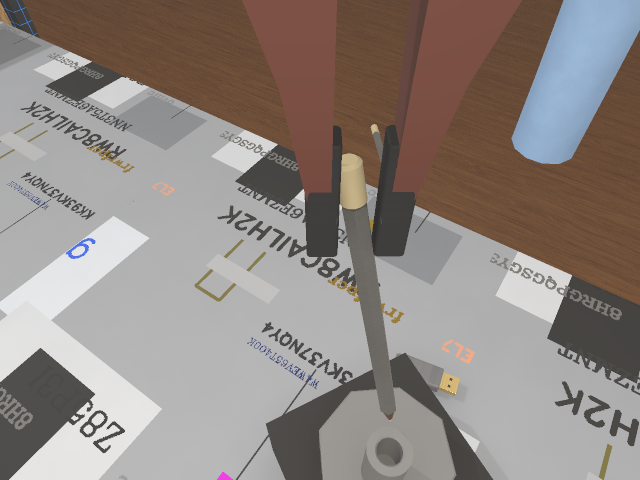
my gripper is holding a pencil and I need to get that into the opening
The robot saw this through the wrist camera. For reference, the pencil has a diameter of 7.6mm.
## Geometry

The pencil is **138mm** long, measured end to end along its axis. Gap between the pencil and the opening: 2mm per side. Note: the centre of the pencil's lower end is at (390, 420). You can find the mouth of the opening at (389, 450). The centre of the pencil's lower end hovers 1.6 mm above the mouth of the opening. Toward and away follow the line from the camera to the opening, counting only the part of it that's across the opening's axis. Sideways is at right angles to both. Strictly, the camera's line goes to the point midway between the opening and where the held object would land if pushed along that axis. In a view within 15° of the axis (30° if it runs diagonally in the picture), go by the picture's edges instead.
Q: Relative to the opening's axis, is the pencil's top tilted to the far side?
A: Yes

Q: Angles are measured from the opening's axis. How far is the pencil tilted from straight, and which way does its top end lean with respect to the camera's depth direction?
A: 3 degrees, top end away from the camera

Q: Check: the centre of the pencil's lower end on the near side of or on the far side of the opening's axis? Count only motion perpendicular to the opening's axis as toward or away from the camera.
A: Far side

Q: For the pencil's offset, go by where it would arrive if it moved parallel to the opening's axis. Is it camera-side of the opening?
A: No.

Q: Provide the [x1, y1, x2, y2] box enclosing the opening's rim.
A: [376, 437, 403, 465]

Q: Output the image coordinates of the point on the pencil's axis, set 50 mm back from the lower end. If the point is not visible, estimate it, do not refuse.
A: (379, 358)

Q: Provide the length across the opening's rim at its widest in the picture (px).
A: 29 px

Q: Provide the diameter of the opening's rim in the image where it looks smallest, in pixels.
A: 26 px

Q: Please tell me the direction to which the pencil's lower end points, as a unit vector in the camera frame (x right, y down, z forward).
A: [0.18, 0.73, 0.66]

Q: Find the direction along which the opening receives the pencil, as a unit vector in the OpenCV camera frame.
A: [0.00, 0.64, 0.76]

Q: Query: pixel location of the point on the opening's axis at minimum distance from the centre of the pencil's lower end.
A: (390, 449)

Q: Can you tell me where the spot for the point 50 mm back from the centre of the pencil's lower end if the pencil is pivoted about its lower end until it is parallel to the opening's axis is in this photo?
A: (406, 373)

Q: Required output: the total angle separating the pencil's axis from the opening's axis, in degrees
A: 13°
